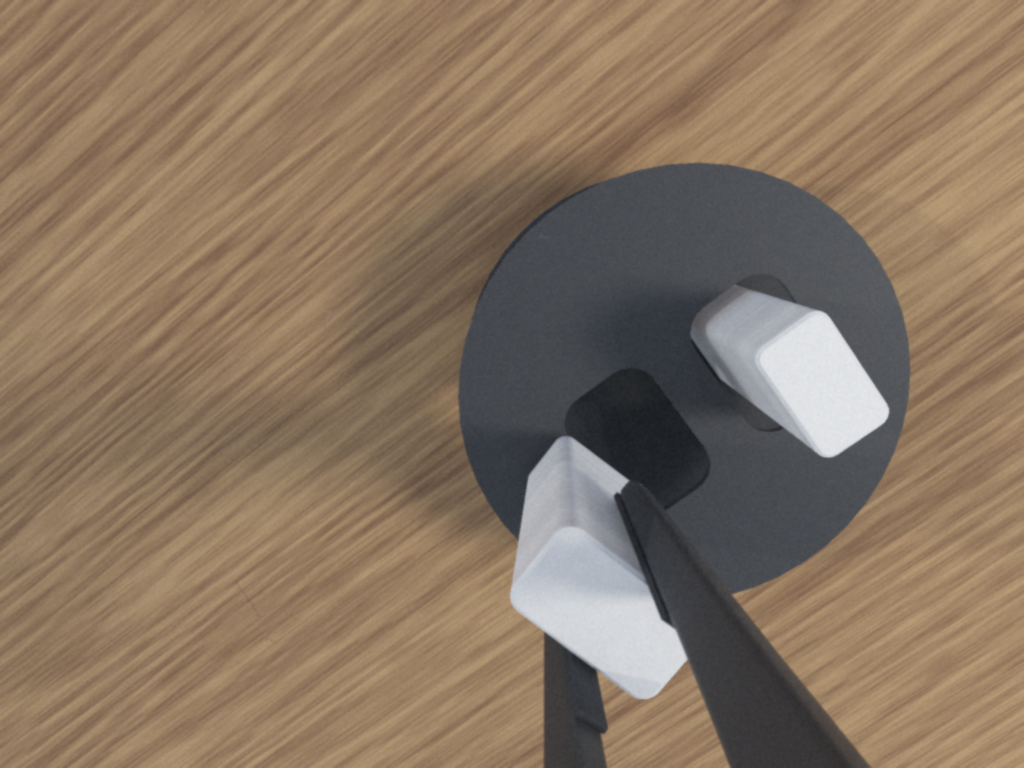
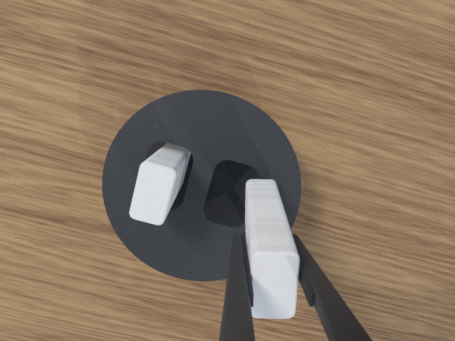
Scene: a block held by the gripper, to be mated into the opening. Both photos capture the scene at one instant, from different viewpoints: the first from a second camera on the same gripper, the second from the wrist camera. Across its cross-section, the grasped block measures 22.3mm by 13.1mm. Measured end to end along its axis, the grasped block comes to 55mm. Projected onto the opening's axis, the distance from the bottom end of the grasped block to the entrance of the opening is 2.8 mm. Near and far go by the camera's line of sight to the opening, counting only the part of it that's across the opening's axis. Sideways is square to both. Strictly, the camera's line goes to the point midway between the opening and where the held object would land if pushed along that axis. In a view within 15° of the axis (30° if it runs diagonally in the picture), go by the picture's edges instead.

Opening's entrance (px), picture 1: (638,444)
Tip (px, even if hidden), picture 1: (588,490)
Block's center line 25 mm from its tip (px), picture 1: (594,532)
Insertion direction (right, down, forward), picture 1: [-0.01, -0.23, 0.97]
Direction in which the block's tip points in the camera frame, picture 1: [0.06, -0.13, 0.99]
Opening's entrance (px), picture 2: (231,194)
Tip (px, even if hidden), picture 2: (260,202)
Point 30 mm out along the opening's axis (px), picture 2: (232,219)
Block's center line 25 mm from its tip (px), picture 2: (265,231)
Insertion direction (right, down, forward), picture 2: [-0.01, -0.22, 0.98]
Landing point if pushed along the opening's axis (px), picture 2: (259,200)
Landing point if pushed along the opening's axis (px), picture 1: (586,485)
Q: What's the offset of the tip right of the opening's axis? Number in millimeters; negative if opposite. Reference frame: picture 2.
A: 11.9
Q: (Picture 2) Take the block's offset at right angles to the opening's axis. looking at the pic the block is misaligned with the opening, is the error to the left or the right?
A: to the right
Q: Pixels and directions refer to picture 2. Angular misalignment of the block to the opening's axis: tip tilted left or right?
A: Right
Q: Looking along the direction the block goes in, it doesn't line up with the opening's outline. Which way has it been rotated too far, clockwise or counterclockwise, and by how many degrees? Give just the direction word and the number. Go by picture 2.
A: counterclockwise 16
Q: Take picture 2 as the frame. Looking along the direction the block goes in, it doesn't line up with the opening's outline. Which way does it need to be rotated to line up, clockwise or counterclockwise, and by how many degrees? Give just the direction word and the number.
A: clockwise 16
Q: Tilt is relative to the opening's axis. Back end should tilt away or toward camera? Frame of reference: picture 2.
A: toward
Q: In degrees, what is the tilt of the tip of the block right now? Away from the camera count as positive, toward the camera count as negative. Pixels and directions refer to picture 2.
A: -6°
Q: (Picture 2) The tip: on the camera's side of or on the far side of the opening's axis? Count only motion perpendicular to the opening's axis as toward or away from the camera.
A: Far side
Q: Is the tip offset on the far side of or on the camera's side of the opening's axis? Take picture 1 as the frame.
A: Far side
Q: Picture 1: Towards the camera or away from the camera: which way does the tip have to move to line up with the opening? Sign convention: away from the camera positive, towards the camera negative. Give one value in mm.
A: -3.7
